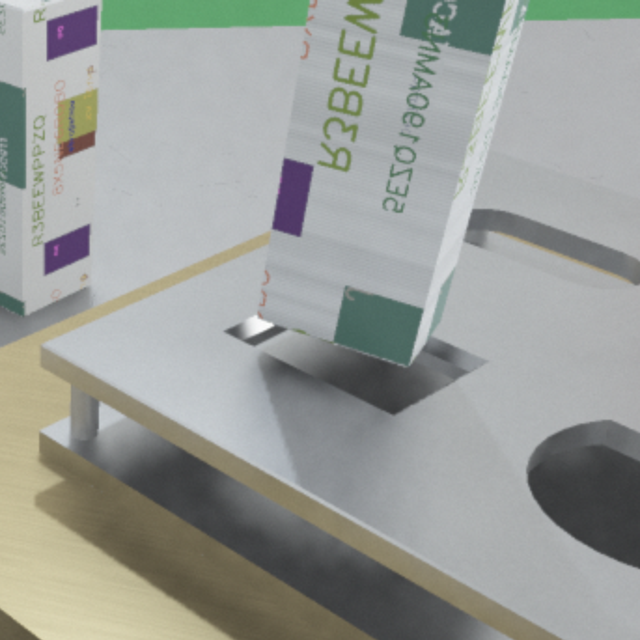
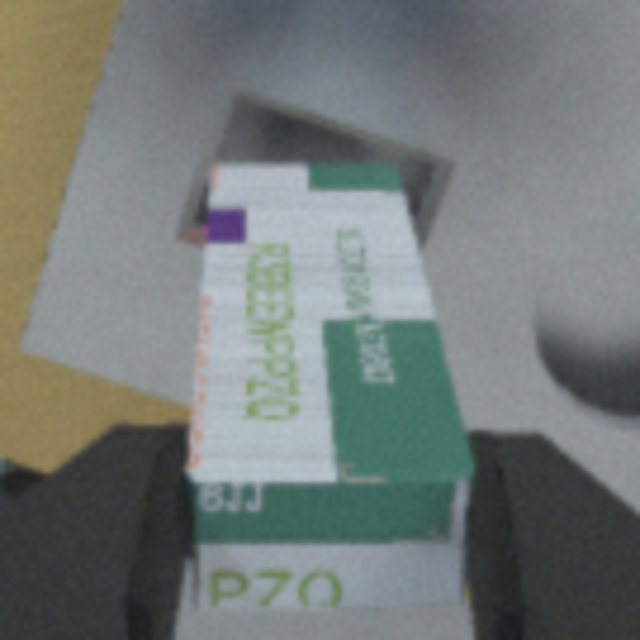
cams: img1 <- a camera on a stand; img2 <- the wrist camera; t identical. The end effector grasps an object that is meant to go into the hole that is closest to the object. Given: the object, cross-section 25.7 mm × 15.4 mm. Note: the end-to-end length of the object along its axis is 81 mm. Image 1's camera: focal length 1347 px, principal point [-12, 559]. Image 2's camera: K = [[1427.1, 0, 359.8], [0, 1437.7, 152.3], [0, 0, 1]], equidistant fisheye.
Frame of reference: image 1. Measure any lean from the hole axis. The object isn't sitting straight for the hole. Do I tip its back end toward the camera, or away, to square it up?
Away
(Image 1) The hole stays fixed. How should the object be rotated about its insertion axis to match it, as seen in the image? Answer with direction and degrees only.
clockwise 18.0 degrees
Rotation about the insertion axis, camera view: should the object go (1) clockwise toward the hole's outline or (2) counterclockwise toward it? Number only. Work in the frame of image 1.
1
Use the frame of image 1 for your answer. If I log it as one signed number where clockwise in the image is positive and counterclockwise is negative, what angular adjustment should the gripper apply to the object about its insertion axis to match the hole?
18.0°
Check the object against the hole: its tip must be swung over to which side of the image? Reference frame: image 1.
Right
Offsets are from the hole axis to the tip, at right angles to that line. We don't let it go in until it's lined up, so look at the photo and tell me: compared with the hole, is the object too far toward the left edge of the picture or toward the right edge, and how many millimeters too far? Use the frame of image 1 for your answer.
Toward the left edge, 1.5 mm
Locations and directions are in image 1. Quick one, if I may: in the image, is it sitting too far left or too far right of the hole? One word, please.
left
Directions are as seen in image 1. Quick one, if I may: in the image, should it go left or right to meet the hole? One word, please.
right
